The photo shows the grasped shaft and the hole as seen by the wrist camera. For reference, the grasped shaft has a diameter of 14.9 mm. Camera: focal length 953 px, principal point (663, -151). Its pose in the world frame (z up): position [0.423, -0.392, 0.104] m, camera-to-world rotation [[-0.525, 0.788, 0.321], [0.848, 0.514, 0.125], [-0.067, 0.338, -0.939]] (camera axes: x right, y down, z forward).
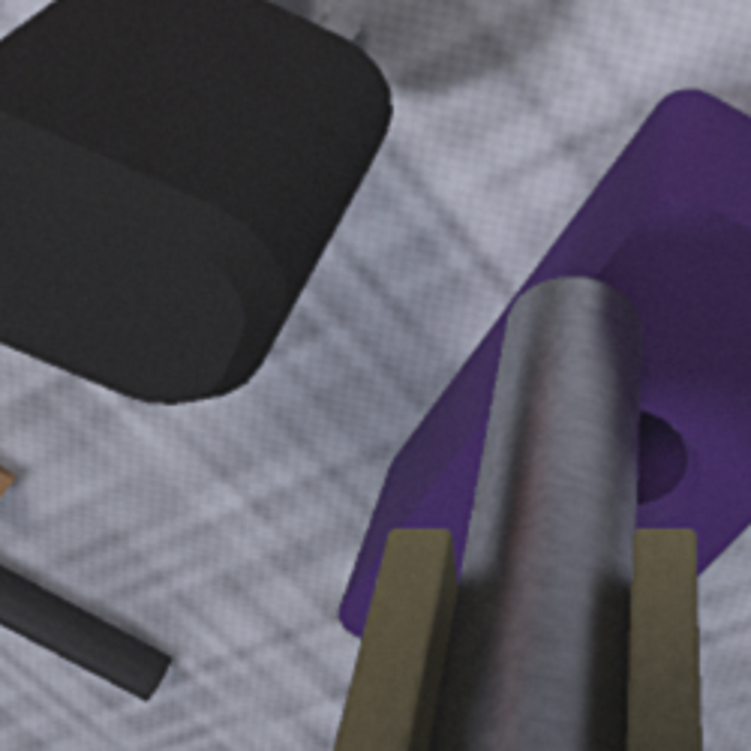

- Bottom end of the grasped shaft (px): (574, 328)
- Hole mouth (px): (615, 468)
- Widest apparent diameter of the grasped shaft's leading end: 134 px
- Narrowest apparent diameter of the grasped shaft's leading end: 99 px
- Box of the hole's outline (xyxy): [545, 415, 686, 518]
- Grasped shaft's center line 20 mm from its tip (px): (555, 510)
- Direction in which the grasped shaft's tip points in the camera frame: [0.00, -0.37, 0.93]
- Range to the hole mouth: 13.9 cm
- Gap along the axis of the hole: 3 mm
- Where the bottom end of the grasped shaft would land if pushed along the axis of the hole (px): (578, 309)
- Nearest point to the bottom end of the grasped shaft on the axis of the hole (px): (613, 489)
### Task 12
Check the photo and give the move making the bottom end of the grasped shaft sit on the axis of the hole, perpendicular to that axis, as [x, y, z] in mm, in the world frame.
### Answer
[18.9, 16.3, 0.0]
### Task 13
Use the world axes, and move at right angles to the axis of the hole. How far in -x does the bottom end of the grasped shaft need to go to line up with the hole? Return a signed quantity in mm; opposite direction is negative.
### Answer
-19
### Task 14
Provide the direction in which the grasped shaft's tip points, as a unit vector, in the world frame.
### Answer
[0.01, -0.07, -1.00]
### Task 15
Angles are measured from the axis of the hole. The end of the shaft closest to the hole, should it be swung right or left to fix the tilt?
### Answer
It should be swung right.
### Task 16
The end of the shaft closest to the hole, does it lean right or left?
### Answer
It leans left.
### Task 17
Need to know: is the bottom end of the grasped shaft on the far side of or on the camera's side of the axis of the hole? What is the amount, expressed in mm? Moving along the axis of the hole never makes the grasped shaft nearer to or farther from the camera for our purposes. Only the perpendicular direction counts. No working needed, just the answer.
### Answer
24 mm to the camera's side
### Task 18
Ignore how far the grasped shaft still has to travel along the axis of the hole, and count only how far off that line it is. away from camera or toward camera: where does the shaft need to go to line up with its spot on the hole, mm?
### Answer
away from camera, 24 mm
